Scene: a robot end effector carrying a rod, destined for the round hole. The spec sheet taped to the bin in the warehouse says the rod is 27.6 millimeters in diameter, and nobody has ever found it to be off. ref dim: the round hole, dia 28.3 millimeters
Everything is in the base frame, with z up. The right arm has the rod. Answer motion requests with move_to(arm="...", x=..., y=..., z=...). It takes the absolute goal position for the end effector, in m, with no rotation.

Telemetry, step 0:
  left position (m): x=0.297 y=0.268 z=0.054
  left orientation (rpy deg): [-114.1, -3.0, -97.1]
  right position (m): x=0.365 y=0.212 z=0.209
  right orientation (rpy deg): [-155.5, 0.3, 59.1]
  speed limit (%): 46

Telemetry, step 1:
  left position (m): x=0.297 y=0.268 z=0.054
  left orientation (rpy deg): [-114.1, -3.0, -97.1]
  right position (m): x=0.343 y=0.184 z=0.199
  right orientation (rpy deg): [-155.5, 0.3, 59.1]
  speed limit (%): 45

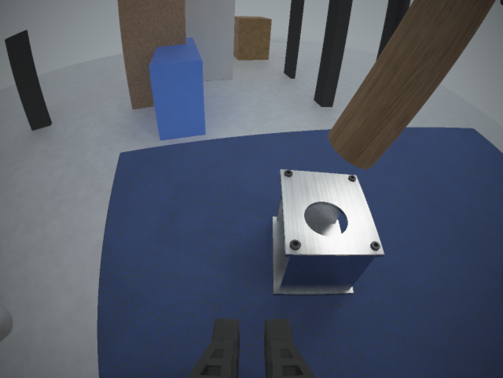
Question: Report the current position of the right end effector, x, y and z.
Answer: x=0.343 y=0.184 z=0.199
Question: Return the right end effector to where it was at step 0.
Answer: move_to(arm="right", x=0.365, y=0.212, z=0.209)
